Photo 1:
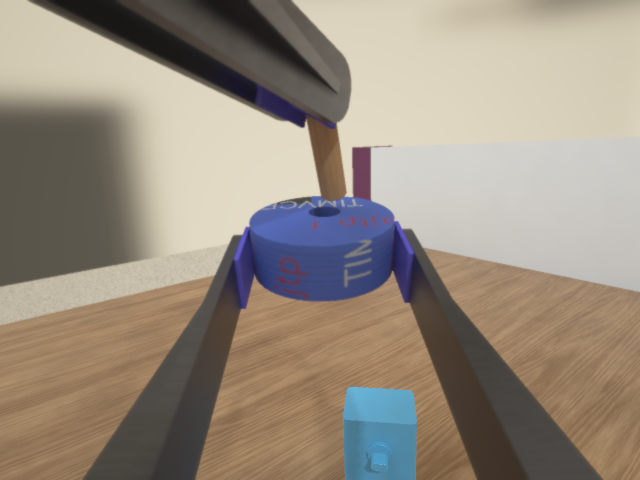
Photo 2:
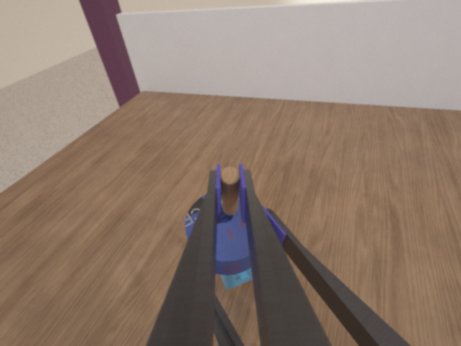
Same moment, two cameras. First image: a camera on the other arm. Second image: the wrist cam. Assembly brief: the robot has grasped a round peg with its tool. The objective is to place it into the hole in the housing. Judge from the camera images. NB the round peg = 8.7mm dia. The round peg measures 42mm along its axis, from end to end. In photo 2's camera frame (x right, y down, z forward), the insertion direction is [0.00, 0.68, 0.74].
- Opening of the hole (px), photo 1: [324, 211]
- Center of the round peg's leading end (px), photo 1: [334, 194]
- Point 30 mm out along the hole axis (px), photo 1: [321, 121]
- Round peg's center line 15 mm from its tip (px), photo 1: [327, 153]
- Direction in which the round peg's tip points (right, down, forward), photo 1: [0.17, 0.79, 0.59]
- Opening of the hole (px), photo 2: [223, 214]
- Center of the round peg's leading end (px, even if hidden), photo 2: [230, 207]
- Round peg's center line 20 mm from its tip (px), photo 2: [230, 194]
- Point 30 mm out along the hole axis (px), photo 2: [222, 181]
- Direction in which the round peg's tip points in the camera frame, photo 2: [0.00, 0.45, 0.89]
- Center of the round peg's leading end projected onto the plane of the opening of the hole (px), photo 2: [230, 214]
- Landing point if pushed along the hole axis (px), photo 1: [334, 212]

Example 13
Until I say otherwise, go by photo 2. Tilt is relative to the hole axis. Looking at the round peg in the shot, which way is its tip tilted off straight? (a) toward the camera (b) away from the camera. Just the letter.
b

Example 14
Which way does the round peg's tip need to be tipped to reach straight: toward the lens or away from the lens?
Toward the lens, by 16°.

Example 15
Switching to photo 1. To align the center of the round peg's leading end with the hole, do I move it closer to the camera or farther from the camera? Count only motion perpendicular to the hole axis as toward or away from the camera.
Farther

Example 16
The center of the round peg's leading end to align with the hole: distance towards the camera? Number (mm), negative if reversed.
-1.6
